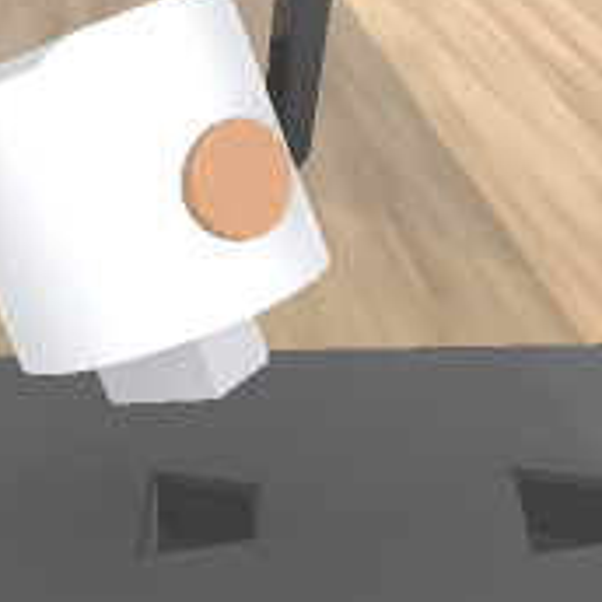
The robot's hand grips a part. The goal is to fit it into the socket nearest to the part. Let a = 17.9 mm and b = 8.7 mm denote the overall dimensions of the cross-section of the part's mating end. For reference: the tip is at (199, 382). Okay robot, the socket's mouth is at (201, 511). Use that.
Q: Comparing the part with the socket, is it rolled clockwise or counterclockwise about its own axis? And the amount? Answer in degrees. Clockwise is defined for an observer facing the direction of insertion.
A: Counterclockwise, 41°

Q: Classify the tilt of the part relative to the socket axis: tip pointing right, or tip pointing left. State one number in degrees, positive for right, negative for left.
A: +20

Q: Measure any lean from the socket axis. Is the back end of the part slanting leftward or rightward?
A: It slants leftward.

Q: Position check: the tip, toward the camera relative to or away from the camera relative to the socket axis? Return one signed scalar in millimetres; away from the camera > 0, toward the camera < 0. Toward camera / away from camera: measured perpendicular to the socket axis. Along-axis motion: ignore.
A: 0

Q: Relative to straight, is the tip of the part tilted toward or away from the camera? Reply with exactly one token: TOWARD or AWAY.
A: TOWARD
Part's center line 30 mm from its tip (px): (78, 76)
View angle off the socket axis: 67°
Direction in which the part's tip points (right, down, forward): [0.38, 0.89, 0.23]
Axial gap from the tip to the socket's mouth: 13 mm
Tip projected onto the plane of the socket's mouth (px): (202, 511)
